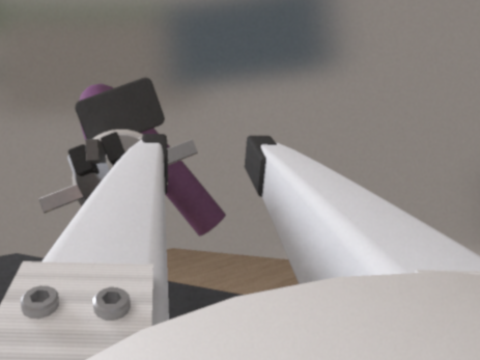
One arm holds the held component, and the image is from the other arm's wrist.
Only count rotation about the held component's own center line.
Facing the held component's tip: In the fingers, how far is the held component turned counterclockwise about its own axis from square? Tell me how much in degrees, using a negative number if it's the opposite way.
-18
